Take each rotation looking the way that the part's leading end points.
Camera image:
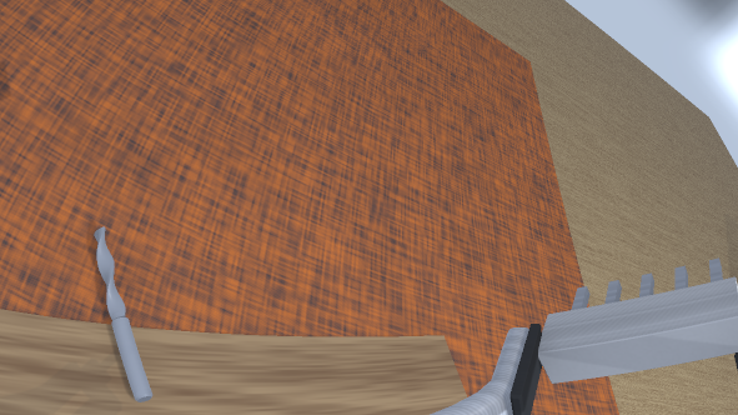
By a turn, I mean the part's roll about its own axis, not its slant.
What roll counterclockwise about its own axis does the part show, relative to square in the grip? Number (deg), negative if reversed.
+16.5
